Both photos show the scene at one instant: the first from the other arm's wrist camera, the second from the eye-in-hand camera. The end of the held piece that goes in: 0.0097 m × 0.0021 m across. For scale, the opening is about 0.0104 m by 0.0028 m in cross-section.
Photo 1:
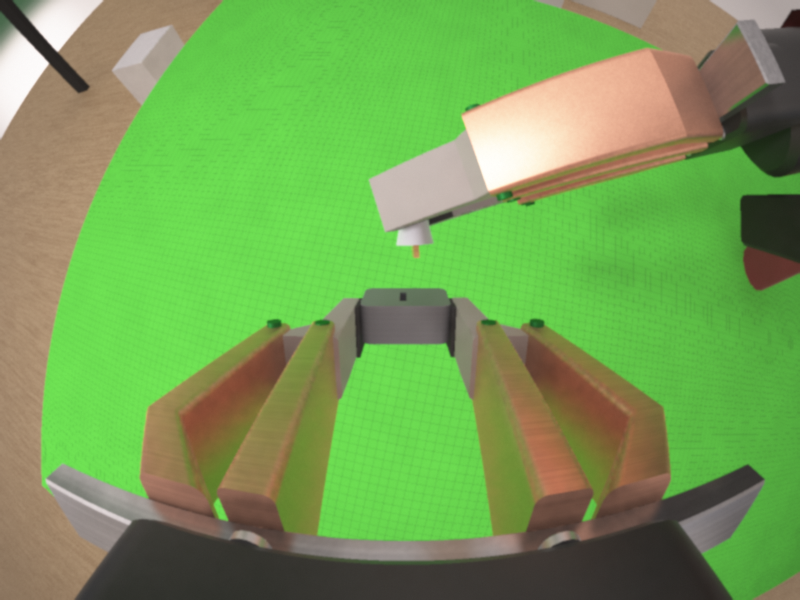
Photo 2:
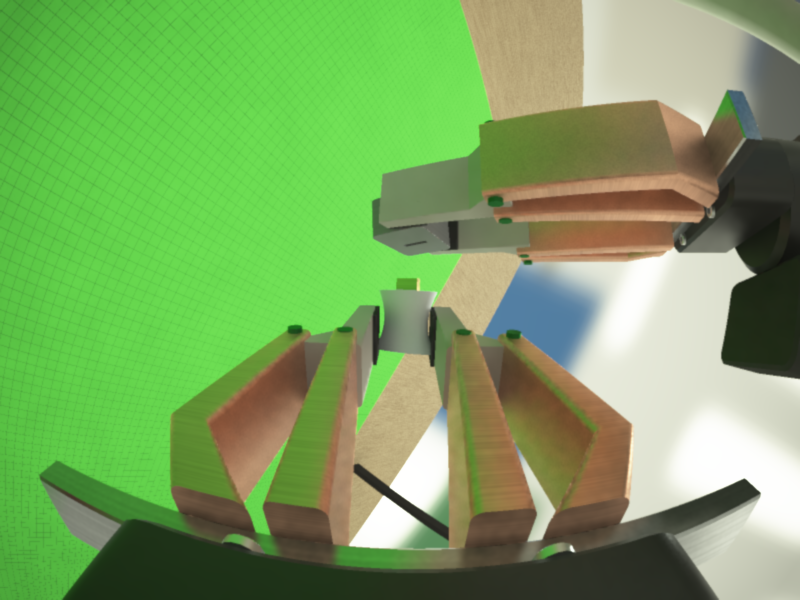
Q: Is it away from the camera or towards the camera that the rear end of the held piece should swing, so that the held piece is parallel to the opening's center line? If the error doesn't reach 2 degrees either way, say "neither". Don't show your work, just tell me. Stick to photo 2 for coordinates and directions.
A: Towards
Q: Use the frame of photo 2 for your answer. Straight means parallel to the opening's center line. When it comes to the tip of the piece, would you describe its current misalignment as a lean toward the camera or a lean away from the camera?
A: Toward
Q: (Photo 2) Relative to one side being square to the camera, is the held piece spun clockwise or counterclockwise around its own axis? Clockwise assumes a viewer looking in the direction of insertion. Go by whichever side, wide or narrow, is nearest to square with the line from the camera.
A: Counterclockwise
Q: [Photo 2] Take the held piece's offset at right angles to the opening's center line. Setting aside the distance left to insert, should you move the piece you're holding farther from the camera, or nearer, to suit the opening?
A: Farther
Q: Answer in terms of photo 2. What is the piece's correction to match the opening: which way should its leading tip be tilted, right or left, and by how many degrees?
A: Left, 7 degrees
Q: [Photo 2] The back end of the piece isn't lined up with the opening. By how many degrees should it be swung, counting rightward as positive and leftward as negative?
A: +7°
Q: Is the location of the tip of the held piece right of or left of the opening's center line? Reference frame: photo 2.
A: Left
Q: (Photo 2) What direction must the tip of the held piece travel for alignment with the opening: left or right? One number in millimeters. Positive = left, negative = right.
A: -4
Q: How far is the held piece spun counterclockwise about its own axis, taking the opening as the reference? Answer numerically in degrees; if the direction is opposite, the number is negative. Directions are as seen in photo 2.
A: 4
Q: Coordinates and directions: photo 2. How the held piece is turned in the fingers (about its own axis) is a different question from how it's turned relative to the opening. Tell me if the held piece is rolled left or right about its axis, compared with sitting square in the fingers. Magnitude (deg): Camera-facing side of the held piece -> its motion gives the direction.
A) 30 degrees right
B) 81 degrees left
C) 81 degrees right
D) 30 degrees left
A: D
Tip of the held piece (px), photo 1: (415, 257)
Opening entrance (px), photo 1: (403, 296)
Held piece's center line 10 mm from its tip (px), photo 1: (414, 232)
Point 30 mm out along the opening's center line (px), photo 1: (402, 222)
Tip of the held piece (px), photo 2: (408, 278)
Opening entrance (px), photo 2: (415, 243)
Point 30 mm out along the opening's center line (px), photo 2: (419, 314)
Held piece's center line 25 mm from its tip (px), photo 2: (404, 340)
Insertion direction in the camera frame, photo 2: [-0.05, -0.99, 0.16]
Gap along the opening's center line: 16 mm
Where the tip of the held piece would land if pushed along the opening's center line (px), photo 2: (406, 241)
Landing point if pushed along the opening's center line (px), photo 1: (415, 295)
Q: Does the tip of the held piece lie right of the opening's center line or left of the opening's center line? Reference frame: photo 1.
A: Right
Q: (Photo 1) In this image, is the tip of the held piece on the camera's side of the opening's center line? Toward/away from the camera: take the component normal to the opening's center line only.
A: No
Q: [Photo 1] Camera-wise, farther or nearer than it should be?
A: Farther
